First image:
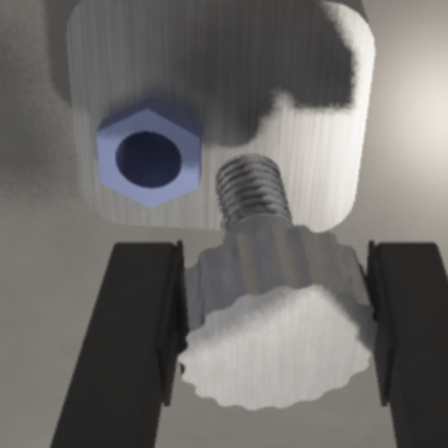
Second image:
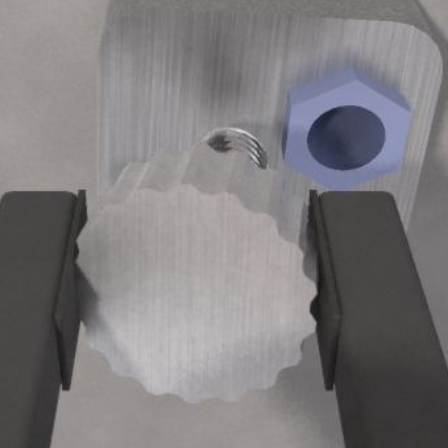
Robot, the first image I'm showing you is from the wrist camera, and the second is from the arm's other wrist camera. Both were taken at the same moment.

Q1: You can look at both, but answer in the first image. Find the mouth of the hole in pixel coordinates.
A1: [148, 160]
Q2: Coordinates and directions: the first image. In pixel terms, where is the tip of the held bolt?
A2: [247, 177]
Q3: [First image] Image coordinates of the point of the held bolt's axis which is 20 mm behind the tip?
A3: [259, 239]
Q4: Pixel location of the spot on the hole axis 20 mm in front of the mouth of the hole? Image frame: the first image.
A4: [135, 206]
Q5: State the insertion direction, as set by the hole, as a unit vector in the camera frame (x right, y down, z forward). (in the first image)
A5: [0.00, -0.49, 0.87]
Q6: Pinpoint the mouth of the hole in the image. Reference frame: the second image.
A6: [346, 138]
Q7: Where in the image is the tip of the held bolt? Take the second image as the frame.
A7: [230, 161]
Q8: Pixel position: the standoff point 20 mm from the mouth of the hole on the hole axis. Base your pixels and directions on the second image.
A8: [361, 197]
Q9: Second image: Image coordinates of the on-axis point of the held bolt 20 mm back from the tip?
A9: [216, 208]
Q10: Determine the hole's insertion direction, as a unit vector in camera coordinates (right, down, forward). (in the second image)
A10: [0.00, -0.49, 0.87]
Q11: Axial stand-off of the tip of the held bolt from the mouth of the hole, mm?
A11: 7.9 mm
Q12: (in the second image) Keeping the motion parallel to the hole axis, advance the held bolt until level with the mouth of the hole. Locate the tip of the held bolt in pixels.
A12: [229, 138]
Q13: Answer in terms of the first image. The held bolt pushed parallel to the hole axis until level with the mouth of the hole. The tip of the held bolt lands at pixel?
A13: [248, 160]
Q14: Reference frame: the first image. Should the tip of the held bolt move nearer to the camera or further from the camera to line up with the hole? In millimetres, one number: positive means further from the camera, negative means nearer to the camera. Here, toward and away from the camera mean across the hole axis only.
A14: 5.1
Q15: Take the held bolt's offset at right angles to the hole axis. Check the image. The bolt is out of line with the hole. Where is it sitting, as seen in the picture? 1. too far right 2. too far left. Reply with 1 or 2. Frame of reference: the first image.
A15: 1
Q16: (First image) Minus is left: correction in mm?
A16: -24.1 mm
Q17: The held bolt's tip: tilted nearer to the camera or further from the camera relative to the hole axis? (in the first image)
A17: Nearer
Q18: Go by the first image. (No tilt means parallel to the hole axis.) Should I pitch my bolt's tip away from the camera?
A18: Yes.
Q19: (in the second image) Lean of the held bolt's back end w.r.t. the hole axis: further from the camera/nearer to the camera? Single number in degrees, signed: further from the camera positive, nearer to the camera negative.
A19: -12
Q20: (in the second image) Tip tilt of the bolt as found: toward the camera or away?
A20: As found, the tip is tilted 12° away from the camera.
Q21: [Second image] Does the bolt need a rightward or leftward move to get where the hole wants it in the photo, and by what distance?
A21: Rightward, 24.2 mm
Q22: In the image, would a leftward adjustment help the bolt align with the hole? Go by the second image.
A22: No
